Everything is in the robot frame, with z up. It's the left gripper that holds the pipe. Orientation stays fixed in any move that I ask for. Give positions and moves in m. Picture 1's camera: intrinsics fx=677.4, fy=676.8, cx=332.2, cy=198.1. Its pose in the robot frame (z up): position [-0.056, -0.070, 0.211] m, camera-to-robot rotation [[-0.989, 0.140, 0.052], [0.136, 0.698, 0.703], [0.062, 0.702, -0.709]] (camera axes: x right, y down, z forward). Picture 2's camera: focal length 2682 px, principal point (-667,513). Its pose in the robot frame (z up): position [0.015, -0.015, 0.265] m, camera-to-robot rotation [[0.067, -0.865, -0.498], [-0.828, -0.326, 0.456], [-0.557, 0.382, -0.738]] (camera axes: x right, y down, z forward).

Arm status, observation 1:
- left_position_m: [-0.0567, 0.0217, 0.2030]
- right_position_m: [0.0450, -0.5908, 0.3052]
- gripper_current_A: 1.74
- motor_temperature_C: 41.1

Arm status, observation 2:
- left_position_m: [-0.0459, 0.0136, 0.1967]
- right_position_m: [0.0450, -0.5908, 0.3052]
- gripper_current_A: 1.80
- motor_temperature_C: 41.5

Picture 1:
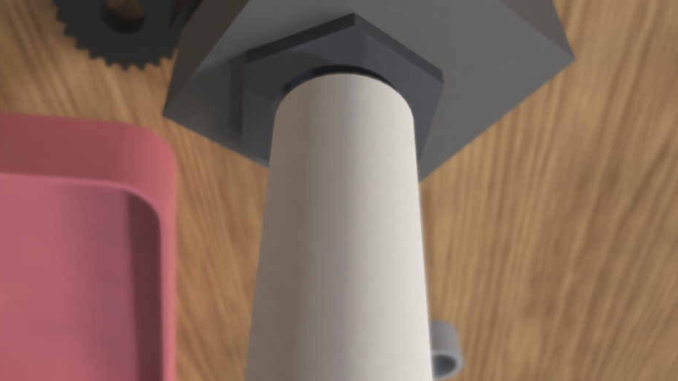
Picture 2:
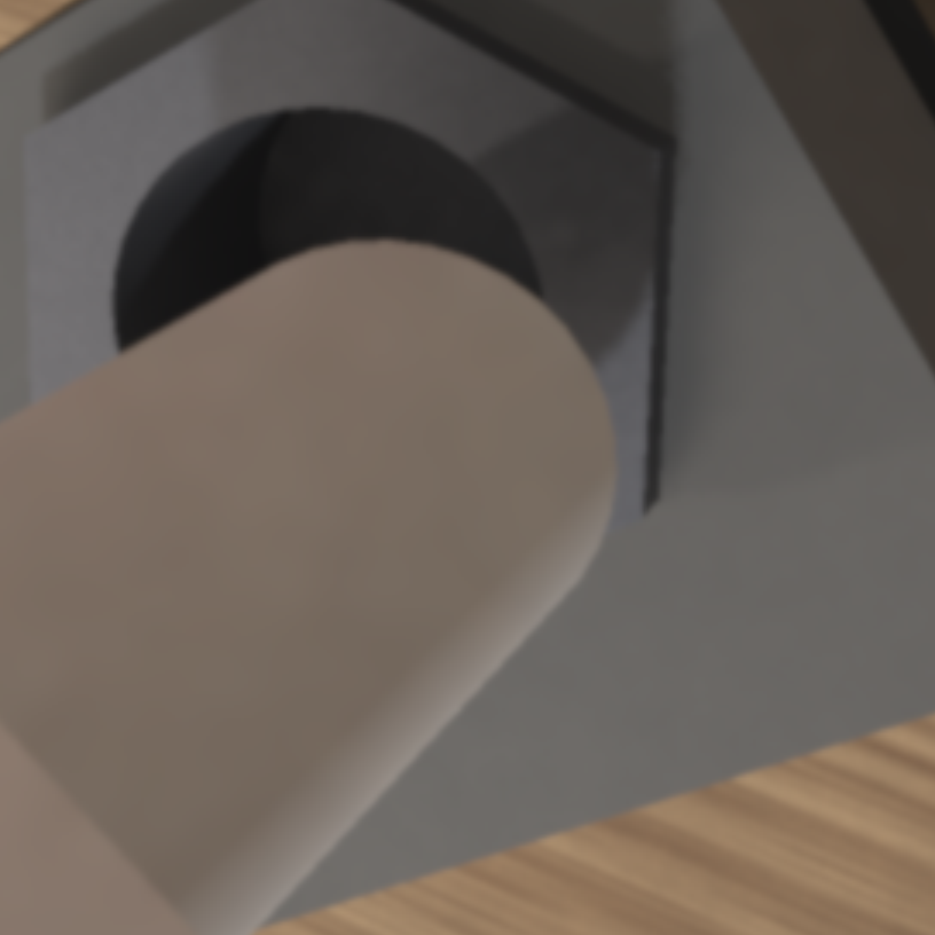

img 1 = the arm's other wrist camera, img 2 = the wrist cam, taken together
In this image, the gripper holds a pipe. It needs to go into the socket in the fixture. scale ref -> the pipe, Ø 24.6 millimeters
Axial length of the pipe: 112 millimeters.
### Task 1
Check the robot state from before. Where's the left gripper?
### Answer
[-0.0459, 0.0136, 0.1967]

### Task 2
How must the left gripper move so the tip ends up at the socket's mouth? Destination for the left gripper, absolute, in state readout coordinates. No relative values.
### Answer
[-0.0448, 0.0215, 0.1834]

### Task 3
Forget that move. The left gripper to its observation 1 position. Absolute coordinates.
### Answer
[-0.0567, 0.0217, 0.2030]
